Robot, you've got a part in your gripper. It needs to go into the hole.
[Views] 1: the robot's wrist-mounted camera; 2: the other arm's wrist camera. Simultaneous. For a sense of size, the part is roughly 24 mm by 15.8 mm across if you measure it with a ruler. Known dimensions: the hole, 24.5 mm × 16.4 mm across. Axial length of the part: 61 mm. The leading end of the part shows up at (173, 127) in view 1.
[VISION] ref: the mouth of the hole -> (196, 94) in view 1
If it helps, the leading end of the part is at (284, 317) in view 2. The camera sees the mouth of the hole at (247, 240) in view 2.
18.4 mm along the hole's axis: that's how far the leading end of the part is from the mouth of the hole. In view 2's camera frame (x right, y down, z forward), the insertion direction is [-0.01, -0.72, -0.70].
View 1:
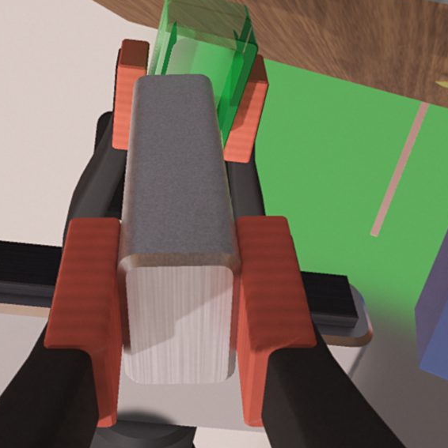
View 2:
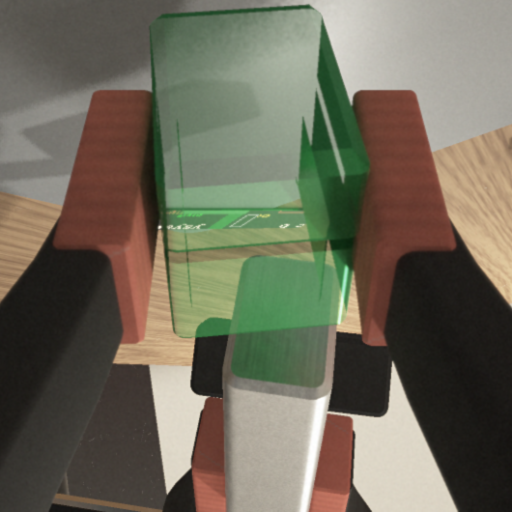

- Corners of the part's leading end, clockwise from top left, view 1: (139, 78), (206, 77), (204, 171), (143, 172)
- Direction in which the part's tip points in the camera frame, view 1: [0.01, -0.60, 0.80]
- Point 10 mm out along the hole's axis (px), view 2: (247, 285)
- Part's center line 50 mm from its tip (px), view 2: (272, 457)
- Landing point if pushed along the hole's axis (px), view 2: (289, 237)
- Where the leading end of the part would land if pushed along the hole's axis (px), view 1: (173, 89)

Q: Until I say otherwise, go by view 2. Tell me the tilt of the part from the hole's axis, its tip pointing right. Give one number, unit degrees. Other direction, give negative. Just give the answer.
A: +0.6

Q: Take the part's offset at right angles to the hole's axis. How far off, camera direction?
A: 0.7 mm too far from the camera.

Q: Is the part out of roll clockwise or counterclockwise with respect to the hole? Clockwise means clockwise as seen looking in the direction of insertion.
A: Counterclockwise

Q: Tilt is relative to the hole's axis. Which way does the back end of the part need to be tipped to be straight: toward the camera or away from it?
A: The back end needs to be tipped toward the camera.

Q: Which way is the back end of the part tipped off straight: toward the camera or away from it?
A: The back end is tipped away from the camera.
